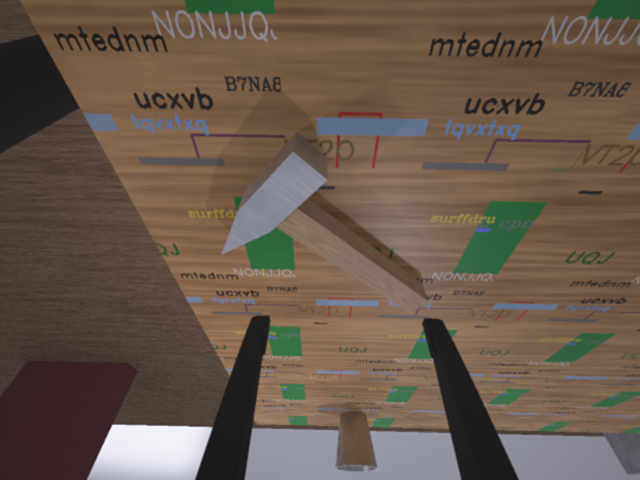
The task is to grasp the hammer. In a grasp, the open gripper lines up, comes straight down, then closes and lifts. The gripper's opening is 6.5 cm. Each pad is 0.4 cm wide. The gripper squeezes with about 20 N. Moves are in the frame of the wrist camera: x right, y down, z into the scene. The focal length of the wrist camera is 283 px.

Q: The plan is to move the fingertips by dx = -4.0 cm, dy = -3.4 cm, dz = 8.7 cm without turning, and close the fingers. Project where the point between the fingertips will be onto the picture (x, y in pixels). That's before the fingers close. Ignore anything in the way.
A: (280, 239)

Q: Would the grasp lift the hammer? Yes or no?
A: No
